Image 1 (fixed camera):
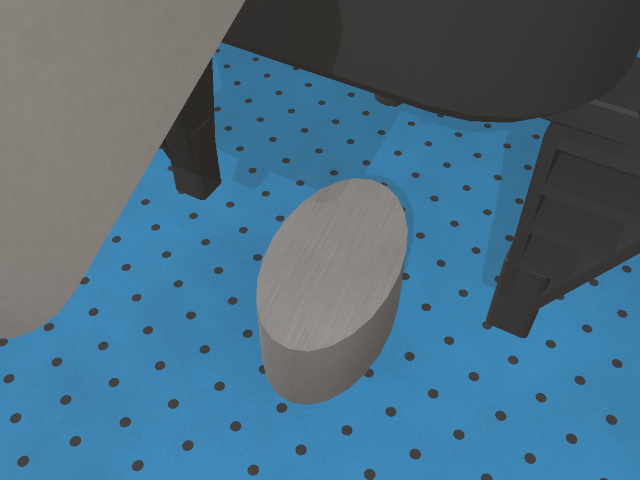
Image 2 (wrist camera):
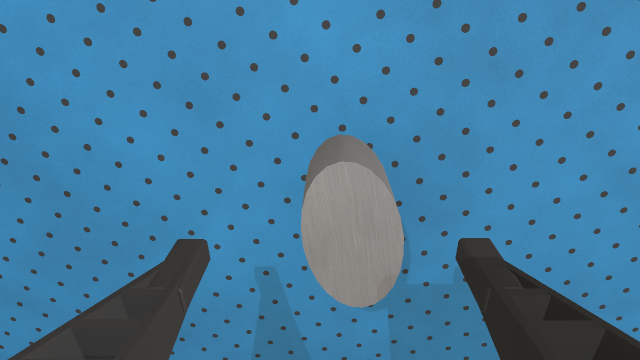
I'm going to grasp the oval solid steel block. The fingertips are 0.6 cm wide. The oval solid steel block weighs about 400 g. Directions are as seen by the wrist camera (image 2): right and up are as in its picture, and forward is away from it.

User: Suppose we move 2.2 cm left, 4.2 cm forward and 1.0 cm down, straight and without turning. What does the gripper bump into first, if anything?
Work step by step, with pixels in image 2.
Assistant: Path of the gripper's tip: (331, 249) to (277, 254)
Height above the table: 4.6 cm to 1.4 cm
After 3.0 cm, a finger hits the oval solid steel block at (397, 260).
Answer: The oval solid steel block
